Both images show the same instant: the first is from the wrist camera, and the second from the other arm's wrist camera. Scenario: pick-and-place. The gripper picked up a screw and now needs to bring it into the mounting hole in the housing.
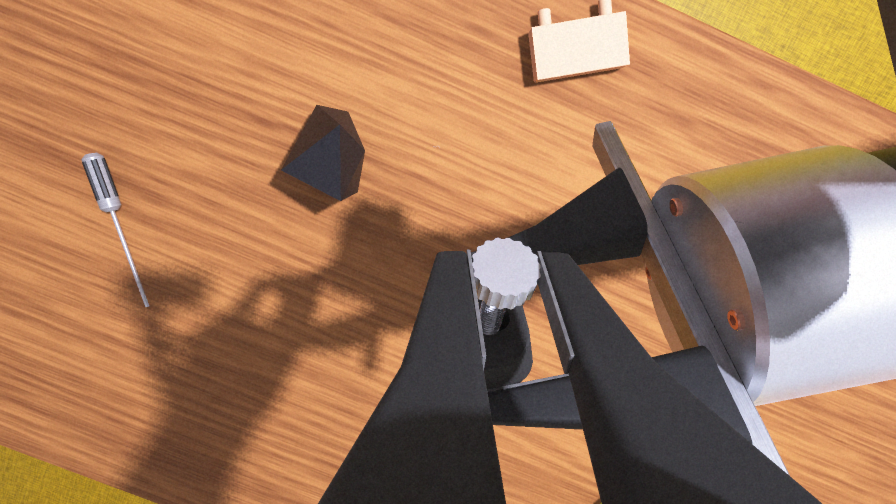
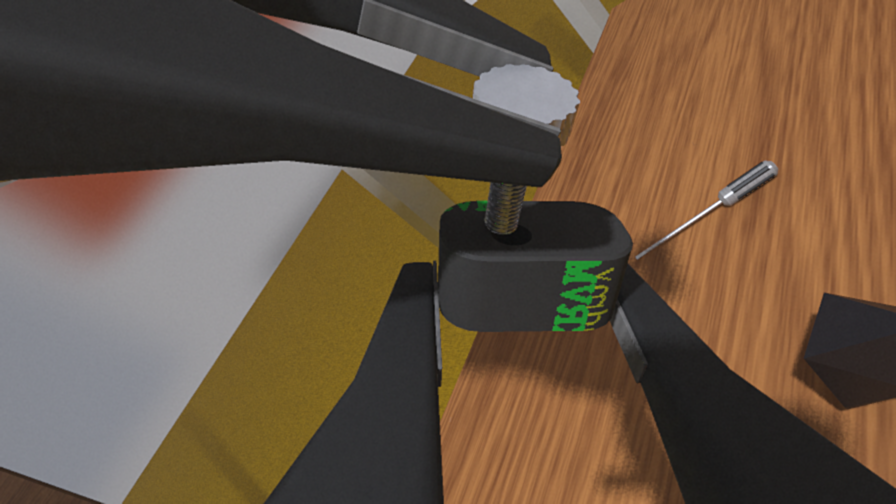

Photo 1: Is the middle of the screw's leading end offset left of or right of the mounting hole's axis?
left

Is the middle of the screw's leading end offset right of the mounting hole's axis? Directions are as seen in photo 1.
no

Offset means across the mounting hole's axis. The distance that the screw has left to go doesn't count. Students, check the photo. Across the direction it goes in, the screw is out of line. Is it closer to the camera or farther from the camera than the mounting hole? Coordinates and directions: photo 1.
Closer

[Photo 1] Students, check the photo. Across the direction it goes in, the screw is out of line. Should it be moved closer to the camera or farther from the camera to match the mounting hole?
Farther

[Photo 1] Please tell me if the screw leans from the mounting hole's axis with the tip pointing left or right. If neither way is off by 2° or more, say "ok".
left

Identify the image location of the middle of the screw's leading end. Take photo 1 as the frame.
[488, 324]

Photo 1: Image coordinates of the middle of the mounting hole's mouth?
[495, 318]

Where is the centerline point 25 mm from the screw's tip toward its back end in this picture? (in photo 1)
[505, 267]

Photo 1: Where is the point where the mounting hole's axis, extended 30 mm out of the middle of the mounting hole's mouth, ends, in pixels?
[479, 254]

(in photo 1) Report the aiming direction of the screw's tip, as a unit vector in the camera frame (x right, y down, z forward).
[-0.08, 0.58, 0.81]

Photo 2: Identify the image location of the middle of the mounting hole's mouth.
[511, 234]

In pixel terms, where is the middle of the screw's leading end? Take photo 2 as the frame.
[500, 223]

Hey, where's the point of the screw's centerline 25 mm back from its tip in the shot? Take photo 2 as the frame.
[525, 97]

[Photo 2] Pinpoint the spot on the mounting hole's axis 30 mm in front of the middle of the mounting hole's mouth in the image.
[534, 51]

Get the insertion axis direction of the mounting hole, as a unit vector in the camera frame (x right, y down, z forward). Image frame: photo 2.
[-0.03, 0.82, 0.57]

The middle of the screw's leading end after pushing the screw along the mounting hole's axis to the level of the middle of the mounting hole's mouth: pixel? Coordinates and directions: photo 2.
[500, 227]

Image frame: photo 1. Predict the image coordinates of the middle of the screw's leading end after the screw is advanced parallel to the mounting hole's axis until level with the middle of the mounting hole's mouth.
[488, 326]

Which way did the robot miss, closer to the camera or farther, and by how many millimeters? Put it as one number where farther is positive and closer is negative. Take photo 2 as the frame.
+1.8 mm

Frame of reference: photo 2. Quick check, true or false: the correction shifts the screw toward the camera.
True
